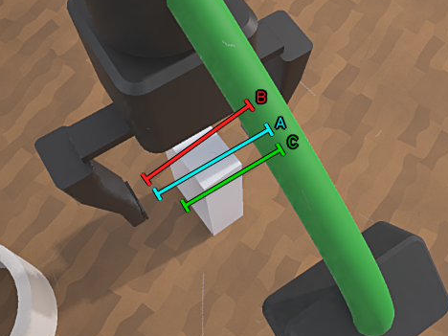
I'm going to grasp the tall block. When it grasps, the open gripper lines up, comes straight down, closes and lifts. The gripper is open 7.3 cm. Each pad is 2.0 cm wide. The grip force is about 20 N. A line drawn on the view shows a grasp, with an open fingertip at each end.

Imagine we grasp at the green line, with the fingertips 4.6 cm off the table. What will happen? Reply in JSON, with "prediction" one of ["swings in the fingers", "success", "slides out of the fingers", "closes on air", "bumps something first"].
{"prediction": "success"}
